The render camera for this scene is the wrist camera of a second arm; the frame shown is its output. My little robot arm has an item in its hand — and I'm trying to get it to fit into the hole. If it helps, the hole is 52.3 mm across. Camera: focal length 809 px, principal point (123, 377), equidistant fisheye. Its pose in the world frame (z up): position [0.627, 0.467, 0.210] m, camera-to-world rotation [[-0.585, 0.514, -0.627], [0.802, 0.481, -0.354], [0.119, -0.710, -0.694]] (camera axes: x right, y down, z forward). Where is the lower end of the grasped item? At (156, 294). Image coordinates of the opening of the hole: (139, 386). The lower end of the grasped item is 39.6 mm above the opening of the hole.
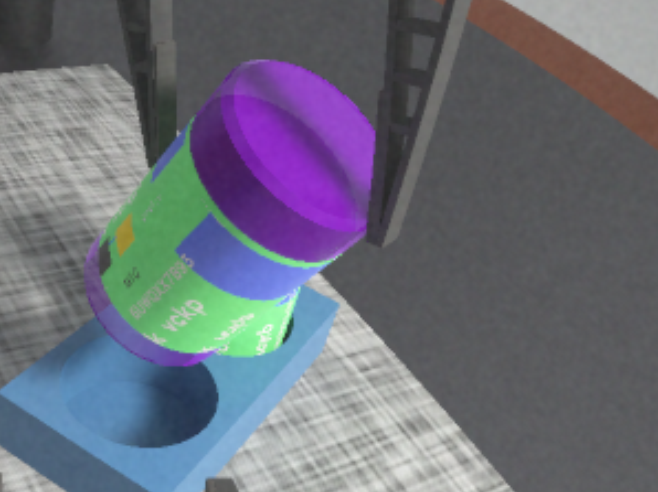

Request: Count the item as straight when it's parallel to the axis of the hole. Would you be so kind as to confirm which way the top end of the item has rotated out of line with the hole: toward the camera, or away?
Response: Toward
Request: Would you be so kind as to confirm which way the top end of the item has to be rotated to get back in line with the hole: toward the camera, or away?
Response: Away
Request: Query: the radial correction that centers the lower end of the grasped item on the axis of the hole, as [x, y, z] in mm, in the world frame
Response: [-1.1, -0.4, 0.0]
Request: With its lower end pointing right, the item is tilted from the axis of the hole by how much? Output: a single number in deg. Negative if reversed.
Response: -21
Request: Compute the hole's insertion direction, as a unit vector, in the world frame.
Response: [0.00, 0.00, -1.00]
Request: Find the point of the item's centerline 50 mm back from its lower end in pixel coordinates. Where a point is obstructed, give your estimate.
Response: (249, 202)
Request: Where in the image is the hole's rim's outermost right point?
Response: (218, 401)
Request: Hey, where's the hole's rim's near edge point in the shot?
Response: (128, 445)
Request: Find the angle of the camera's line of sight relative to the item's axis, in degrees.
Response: 40°
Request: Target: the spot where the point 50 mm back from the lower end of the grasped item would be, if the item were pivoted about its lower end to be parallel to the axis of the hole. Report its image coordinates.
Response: (184, 143)
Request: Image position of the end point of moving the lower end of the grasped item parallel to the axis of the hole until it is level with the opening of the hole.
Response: (138, 389)
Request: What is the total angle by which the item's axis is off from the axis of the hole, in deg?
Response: 27°
